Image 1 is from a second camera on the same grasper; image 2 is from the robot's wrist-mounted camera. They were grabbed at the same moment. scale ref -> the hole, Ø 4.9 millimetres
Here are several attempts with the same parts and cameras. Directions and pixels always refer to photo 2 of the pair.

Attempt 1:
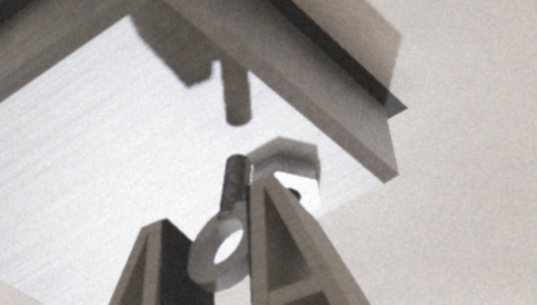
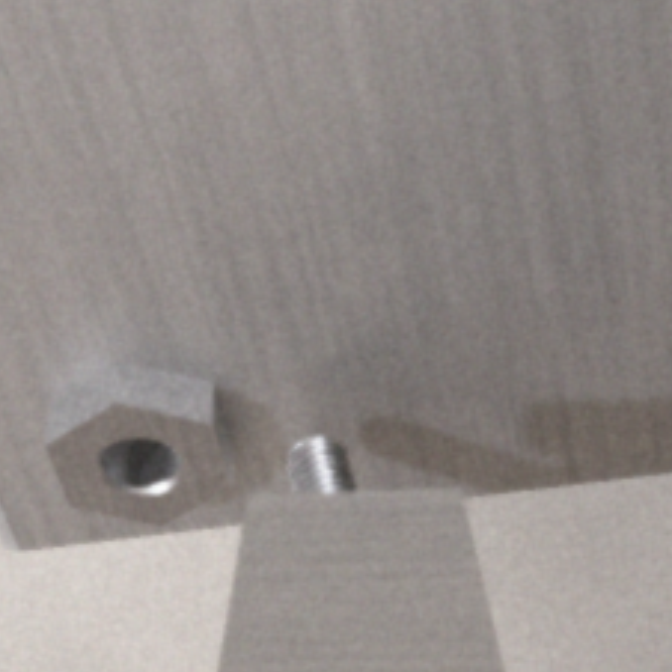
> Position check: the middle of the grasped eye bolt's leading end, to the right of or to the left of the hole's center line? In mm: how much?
11.0 mm right
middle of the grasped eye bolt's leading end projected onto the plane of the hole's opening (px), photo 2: (316, 450)
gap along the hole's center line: 0.5 mm

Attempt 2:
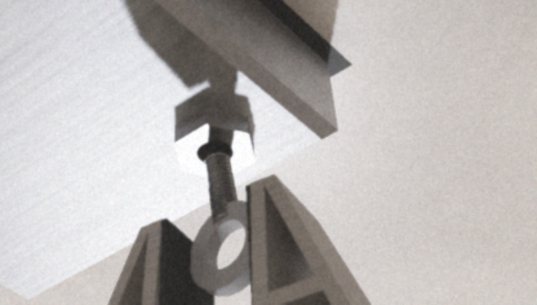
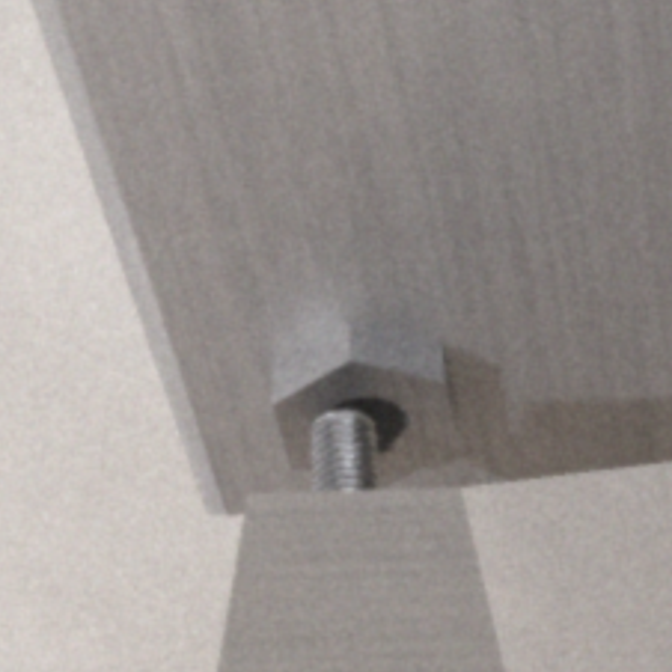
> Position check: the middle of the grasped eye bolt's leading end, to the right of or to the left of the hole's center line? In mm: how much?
1.4 mm left
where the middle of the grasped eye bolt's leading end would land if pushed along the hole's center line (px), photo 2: (343, 422)
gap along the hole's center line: 0.4 mm

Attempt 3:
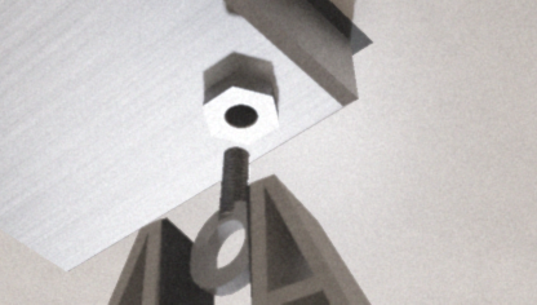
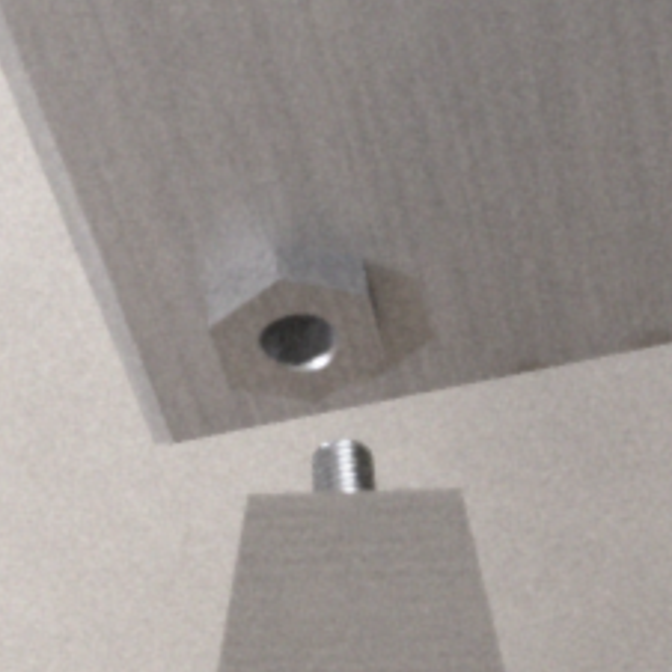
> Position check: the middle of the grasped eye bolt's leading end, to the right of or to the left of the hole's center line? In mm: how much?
2.0 mm right
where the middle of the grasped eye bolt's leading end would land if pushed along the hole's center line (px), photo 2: (329, 345)
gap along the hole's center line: 9.6 mm

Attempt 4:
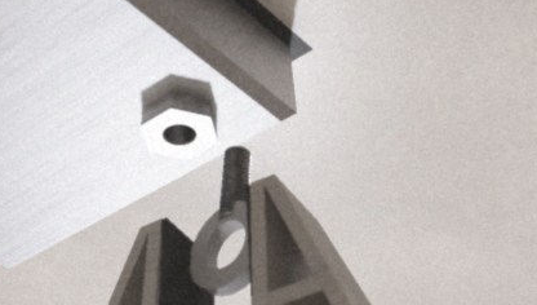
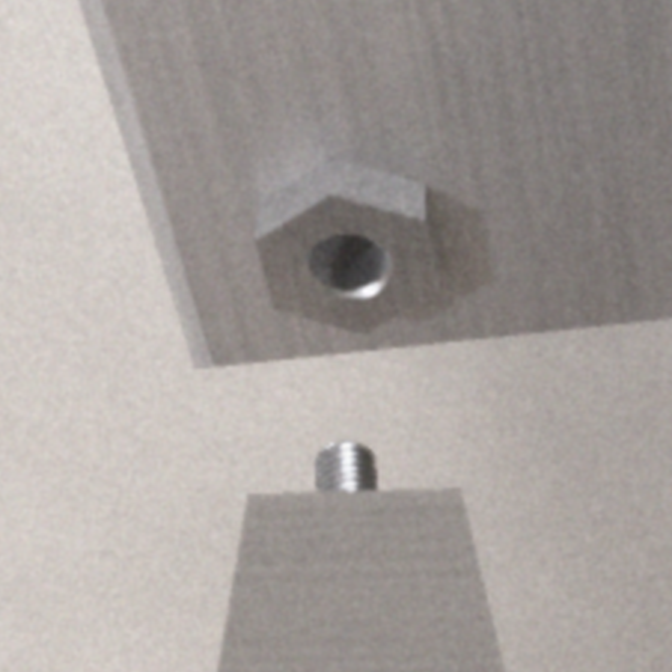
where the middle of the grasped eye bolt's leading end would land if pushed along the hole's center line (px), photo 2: (346, 374)
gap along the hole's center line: 7.3 mm

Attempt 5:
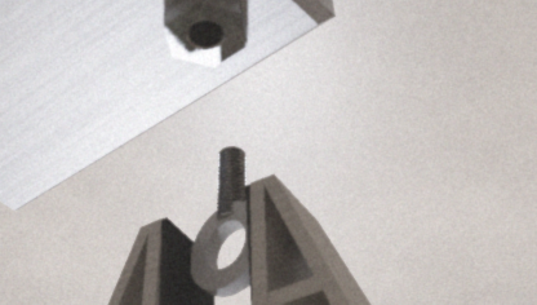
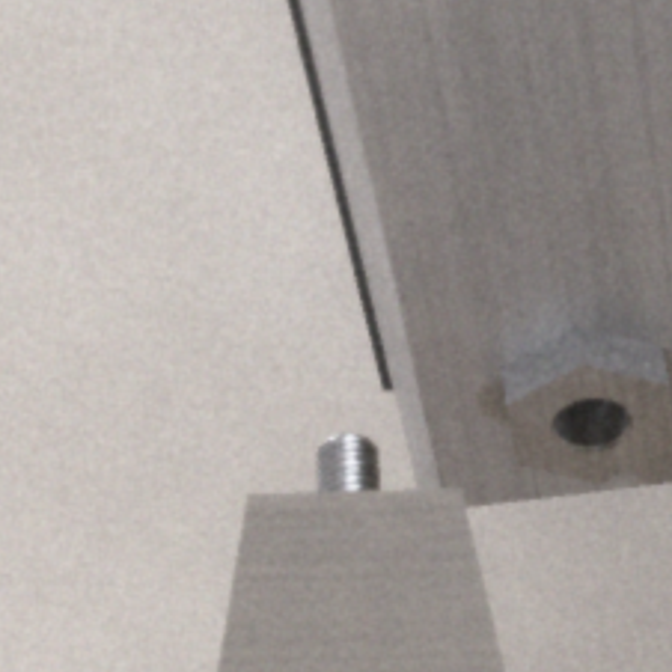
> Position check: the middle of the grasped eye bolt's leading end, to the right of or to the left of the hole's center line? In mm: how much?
15.6 mm left
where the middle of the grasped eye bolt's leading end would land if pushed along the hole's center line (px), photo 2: (345, 372)
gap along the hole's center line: 6.6 mm

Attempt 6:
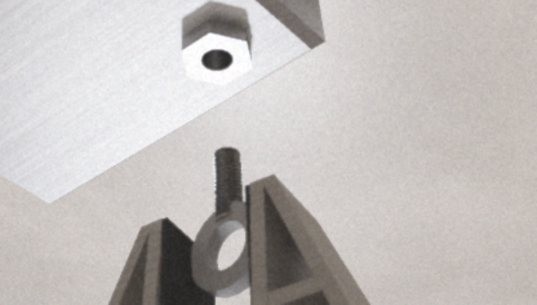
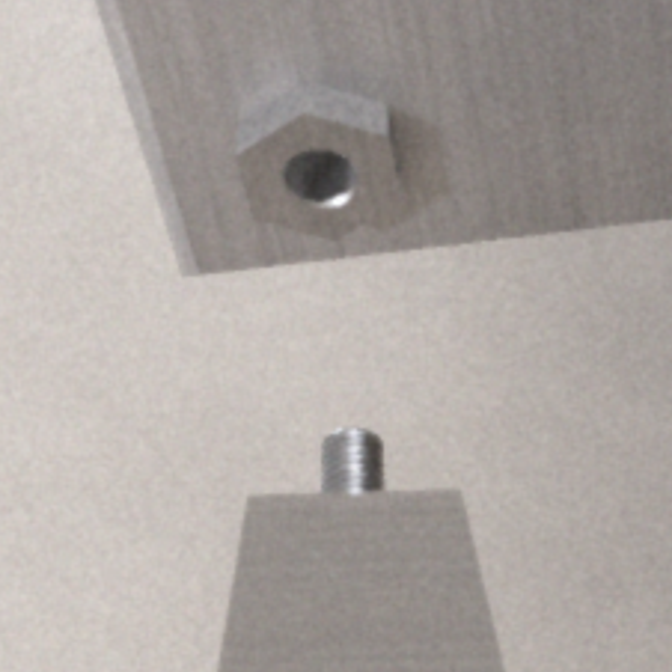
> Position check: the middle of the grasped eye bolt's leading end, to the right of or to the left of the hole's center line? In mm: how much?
2.3 mm right
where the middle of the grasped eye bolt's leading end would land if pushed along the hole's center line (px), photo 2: (352, 203)
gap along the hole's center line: 21.7 mm
